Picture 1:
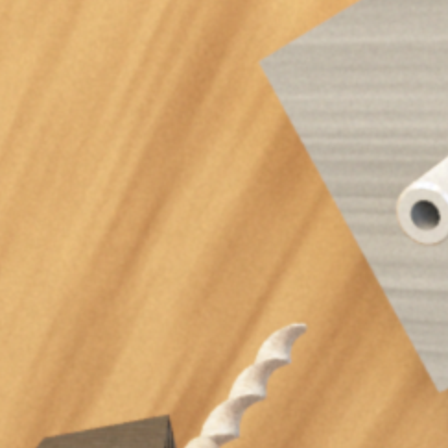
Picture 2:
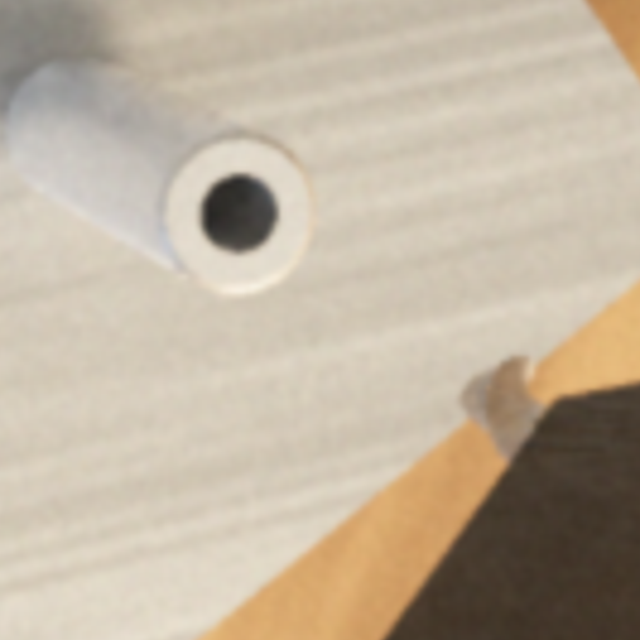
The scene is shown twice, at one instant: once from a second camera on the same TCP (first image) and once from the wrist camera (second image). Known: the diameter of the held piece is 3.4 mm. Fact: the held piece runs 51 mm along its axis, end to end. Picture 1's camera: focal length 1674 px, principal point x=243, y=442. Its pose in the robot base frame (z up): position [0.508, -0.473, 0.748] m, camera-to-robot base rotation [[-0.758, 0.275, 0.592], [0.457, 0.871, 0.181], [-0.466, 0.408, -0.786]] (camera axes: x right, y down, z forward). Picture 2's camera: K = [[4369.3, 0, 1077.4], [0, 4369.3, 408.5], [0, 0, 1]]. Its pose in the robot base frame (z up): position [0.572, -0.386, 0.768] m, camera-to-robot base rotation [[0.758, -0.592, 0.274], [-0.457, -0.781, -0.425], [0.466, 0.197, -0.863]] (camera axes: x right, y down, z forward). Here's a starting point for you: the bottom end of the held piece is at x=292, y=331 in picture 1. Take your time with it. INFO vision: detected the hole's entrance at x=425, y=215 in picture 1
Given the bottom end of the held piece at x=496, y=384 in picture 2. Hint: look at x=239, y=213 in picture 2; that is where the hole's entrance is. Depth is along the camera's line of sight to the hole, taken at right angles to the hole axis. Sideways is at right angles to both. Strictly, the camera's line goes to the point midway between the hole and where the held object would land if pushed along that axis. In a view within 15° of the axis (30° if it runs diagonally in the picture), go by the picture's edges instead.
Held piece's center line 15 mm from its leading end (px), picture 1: x=249, y=391
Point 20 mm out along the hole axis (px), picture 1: x=357, y=269
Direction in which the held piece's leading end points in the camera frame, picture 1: [0.30, -0.44, 0.85]
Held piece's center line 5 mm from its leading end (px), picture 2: x=519, y=410
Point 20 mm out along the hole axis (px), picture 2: x=374, y=285
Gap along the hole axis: 39.9 mm
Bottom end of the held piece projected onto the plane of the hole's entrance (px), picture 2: x=206, y=224
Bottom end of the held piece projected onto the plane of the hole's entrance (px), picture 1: x=437, y=214
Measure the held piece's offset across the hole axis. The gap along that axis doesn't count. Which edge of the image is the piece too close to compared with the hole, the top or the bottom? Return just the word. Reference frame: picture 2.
bottom
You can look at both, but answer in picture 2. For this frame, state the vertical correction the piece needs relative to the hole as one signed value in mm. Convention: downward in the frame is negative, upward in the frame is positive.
+1.2 mm
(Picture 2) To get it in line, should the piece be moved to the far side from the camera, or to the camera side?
To the far side from the camera, 1.2 mm.
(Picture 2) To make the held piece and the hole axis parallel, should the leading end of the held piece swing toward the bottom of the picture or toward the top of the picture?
Down
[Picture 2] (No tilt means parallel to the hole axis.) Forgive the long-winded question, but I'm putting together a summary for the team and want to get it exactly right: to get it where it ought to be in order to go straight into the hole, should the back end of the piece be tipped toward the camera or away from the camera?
Away
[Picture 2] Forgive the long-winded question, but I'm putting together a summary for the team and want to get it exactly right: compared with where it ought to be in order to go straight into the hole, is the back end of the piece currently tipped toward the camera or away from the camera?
Toward
